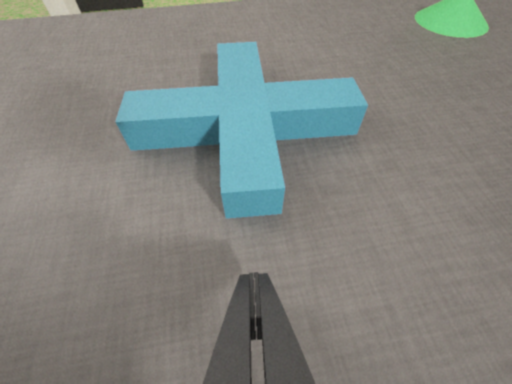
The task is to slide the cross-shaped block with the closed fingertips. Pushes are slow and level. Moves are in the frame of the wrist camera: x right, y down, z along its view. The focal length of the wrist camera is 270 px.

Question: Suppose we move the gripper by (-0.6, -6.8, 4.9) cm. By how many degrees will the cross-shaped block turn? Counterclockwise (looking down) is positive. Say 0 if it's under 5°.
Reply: 0
